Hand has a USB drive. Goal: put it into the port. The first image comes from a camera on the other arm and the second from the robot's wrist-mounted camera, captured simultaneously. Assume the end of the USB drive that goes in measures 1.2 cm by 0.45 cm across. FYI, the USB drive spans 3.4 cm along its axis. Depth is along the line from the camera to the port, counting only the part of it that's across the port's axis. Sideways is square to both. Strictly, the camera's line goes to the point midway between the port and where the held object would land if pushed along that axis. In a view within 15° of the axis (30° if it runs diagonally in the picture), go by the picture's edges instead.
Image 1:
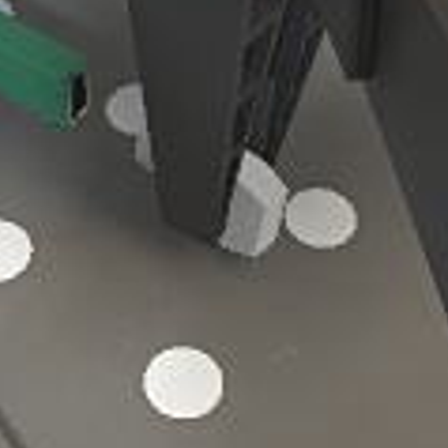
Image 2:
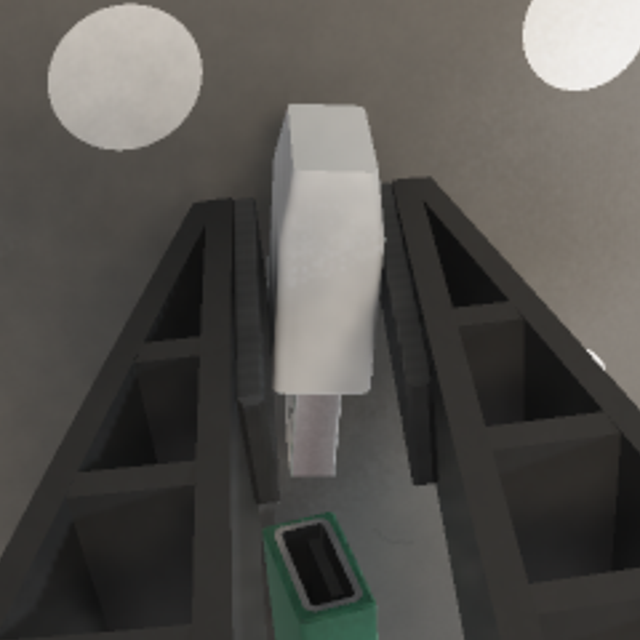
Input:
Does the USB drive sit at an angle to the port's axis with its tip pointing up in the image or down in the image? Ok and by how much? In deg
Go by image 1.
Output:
Up, 6°
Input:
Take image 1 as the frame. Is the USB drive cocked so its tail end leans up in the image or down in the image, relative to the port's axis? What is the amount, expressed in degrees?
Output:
Down, 6°
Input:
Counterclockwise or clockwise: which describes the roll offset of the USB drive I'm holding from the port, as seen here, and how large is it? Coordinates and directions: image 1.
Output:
Clockwise, 13°.
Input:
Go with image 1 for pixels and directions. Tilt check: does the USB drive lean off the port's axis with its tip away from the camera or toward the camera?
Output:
Away
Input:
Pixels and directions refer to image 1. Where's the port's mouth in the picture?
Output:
(78, 95)
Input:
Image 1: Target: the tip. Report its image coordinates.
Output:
(143, 132)
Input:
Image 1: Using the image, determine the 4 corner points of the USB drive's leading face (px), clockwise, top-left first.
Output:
(141, 115), (155, 106), (146, 149), (132, 158)
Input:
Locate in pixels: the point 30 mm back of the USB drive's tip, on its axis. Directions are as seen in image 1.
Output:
(254, 211)
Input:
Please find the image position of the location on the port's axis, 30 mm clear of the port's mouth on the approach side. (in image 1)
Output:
(192, 159)
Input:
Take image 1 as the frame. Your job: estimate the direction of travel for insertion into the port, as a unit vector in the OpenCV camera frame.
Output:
[-0.80, -0.38, 0.46]
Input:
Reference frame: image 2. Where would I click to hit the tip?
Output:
(308, 441)
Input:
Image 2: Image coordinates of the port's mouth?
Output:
(317, 563)
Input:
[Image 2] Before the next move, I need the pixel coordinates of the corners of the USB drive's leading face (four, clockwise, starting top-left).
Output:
(284, 407), (326, 407), (334, 478), (289, 477)
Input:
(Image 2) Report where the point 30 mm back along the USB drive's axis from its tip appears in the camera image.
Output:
(327, 178)
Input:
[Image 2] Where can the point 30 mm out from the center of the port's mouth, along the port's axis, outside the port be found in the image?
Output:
(299, 343)
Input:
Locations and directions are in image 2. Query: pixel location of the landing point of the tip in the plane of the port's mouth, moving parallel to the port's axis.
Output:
(318, 563)
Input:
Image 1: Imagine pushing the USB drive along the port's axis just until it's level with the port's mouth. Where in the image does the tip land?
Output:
(78, 95)
